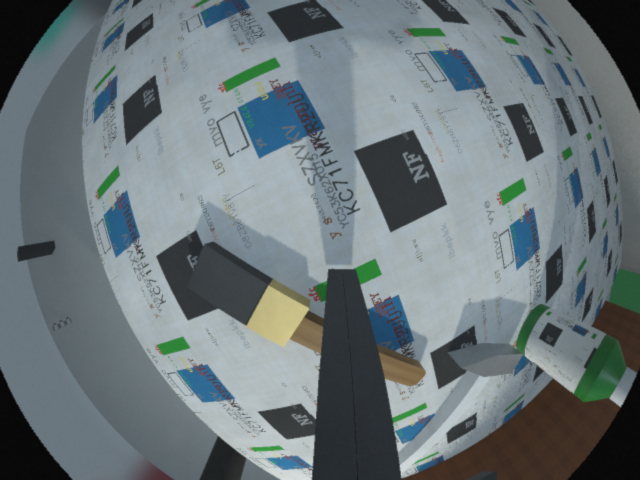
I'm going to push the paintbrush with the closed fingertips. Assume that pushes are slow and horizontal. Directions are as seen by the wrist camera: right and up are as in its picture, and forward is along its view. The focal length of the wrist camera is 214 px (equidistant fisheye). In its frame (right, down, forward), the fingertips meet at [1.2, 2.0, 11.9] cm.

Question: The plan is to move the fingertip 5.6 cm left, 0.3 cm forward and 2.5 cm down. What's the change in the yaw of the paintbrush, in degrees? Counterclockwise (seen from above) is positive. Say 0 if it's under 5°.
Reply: 22

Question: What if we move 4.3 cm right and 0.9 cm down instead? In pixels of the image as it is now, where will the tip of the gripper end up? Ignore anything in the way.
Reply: [410, 287]

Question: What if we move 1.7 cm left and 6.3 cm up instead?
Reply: [310, 165]

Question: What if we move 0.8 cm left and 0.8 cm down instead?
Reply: [327, 288]
